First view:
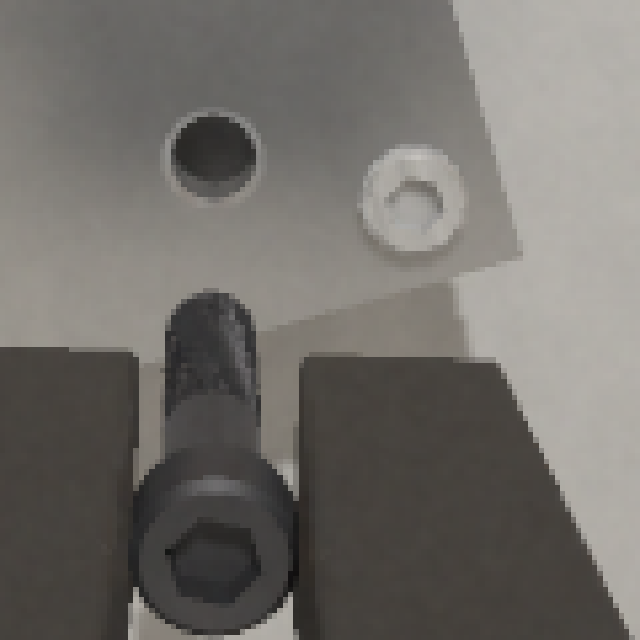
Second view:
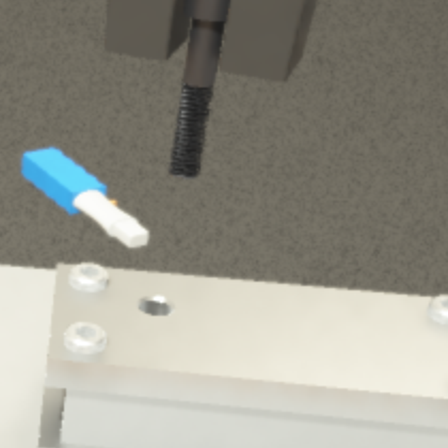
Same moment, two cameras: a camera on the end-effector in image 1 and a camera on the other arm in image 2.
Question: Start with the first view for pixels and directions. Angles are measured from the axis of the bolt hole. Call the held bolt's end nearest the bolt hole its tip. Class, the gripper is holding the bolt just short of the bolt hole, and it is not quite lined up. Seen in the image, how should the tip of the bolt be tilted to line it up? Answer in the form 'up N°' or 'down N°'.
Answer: down 5°
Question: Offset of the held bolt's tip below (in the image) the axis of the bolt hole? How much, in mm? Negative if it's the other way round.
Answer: 5.1
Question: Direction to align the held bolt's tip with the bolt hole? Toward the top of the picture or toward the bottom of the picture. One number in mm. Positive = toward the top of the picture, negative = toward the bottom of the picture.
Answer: 5.1
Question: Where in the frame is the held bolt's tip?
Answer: (210,332)
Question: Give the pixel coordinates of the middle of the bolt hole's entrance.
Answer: (213,159)
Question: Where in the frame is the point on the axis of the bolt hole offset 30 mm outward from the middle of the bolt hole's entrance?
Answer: (207,280)
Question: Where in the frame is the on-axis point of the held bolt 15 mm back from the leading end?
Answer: (212,439)
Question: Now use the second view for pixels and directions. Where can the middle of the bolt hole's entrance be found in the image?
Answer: (155,305)
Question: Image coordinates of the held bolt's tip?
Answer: (183,174)
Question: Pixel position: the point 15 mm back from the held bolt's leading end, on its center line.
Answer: (199,79)
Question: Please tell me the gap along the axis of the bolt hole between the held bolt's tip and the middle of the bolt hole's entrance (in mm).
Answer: 21.4 mm
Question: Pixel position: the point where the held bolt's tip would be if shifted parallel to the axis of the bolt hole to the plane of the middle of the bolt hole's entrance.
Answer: (164,291)
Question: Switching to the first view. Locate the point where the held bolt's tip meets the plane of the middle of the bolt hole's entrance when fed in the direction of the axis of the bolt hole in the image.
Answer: (214,239)
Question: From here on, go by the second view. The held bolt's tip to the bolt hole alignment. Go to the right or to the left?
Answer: Left
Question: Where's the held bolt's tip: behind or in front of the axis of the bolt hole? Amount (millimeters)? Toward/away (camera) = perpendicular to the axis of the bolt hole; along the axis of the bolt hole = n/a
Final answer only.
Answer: Behind, 5.0 mm
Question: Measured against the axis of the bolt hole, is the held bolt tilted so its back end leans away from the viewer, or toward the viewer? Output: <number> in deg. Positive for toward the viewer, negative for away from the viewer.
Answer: -5
